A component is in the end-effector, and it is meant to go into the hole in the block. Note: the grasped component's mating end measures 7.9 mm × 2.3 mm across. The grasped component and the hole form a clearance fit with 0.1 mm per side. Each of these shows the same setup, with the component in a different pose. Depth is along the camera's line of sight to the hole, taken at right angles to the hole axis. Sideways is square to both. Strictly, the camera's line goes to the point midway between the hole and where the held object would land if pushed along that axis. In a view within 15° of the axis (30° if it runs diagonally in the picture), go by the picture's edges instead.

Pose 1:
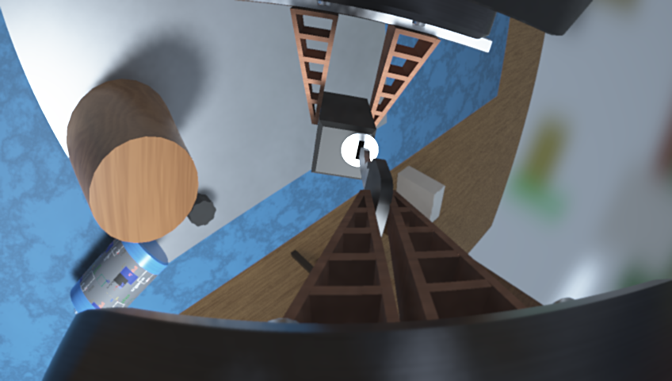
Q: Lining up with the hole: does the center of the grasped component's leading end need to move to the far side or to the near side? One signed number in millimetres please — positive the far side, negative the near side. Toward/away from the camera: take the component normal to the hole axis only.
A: 0

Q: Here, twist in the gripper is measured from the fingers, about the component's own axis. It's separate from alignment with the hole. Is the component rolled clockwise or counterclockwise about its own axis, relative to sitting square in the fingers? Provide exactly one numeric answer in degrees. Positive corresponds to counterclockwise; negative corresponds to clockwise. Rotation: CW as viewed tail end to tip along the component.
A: -10

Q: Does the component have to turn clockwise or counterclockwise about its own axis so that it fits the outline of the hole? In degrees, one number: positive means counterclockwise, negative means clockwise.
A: 0

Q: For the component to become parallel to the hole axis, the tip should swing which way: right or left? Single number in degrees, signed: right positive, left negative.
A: 1

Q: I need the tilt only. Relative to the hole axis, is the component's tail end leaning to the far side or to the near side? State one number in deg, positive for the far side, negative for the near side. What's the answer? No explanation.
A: -3

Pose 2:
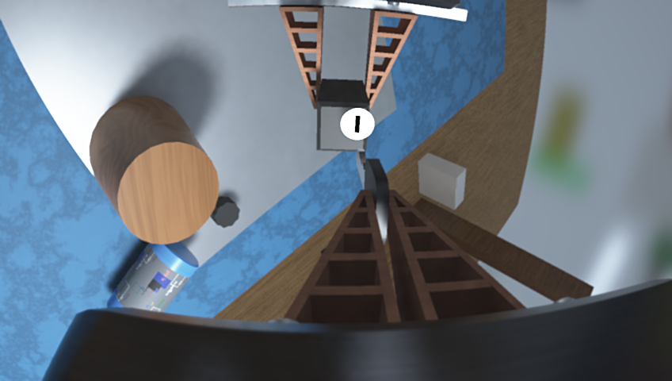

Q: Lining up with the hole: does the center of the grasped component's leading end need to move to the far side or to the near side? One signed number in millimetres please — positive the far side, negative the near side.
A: -5

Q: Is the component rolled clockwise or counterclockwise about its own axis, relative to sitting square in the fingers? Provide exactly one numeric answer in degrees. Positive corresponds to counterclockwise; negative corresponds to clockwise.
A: 0

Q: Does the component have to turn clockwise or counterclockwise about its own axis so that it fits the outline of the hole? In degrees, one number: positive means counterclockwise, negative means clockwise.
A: -2

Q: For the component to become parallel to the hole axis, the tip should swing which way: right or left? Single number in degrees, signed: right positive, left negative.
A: 4

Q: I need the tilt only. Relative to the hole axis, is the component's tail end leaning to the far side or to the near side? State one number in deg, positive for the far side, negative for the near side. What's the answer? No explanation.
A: -3

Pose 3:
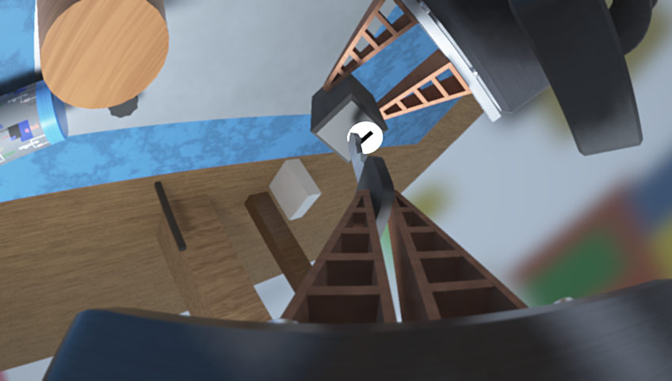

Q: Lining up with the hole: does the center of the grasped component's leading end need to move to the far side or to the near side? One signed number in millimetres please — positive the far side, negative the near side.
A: 7

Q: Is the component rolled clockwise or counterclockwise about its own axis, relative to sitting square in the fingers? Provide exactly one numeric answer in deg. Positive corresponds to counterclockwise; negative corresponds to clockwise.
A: -12

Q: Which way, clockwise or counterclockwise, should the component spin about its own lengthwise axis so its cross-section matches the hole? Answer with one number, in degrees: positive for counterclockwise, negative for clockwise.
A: -34

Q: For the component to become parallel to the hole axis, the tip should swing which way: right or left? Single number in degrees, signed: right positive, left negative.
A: 3

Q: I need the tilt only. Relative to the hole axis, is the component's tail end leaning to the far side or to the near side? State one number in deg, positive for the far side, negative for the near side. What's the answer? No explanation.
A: 5

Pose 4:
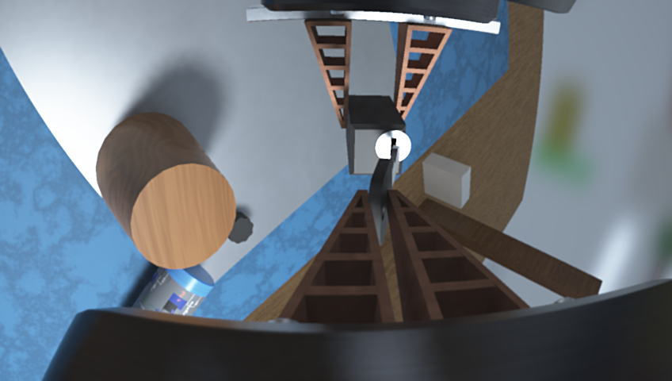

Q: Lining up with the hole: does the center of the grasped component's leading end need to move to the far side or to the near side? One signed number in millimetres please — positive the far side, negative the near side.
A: 2

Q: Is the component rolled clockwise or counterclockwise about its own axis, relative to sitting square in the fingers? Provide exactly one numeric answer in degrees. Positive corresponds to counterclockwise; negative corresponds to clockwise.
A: 4

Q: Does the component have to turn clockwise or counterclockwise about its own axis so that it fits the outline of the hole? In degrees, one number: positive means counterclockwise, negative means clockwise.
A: -4

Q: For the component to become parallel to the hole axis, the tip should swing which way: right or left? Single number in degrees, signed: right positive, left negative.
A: -15

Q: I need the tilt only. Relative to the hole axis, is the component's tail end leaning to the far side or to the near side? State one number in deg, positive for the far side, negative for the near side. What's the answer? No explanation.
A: -7

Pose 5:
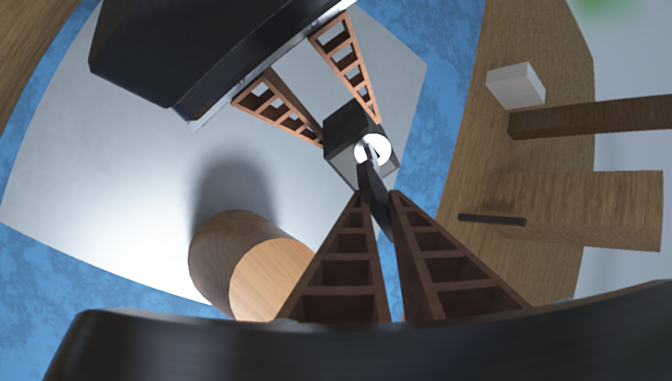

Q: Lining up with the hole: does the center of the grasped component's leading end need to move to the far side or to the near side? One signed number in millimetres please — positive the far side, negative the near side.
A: 3

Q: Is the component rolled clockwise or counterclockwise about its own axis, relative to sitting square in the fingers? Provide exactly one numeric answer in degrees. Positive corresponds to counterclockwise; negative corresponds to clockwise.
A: 31

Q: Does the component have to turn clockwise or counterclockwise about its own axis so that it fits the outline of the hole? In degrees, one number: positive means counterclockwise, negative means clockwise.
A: 7

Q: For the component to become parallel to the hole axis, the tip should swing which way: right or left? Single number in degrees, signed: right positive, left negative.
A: -3
